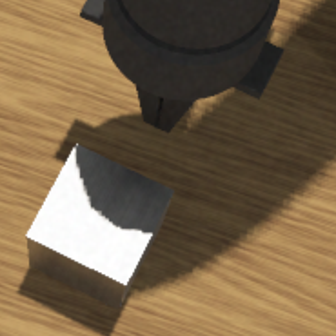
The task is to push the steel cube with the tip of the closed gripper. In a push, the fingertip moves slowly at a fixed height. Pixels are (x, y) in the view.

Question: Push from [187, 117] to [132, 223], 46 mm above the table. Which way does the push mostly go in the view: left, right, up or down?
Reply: down

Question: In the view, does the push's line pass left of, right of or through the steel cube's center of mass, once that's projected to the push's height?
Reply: Right of it

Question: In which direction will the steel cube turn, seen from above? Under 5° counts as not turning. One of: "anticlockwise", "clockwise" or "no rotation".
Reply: clockwise
